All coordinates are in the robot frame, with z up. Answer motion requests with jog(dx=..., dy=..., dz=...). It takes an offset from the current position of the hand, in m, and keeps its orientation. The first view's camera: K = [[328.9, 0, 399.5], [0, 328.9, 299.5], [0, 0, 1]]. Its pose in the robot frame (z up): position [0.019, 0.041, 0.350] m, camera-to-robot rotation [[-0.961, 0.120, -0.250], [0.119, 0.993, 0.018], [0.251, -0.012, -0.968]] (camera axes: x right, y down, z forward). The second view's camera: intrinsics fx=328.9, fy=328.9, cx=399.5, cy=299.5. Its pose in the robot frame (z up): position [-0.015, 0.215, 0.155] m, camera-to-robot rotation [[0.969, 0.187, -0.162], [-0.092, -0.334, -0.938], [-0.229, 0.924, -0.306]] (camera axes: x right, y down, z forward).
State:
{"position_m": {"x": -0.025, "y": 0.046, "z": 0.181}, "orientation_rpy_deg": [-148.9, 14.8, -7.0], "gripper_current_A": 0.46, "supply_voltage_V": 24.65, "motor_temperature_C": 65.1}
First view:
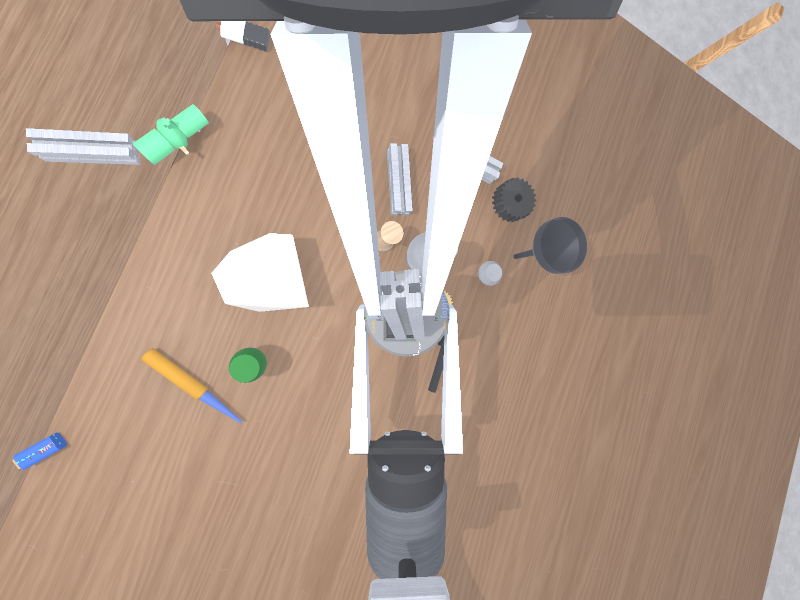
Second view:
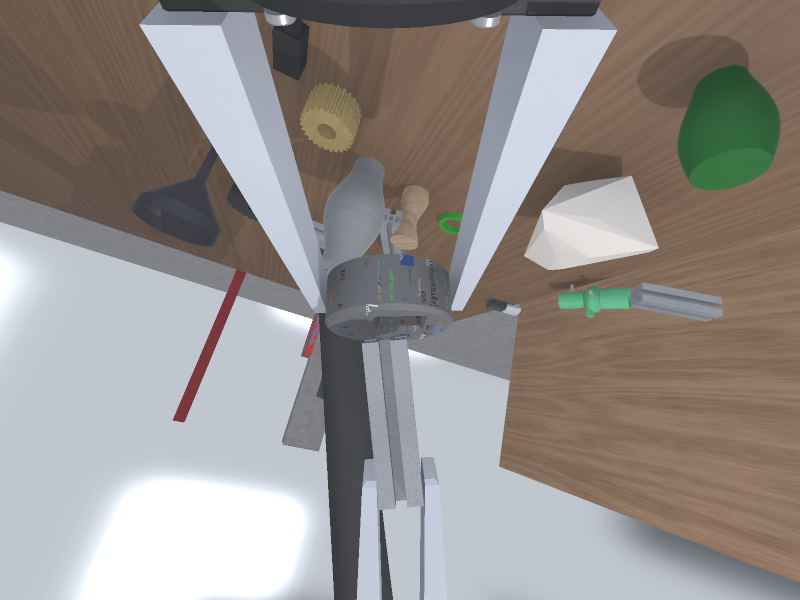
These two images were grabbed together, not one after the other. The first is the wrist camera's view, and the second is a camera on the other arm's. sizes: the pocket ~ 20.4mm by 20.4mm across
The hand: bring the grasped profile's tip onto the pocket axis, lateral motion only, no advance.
jog(dx=0.007, dy=0.000, dz=-0.002)
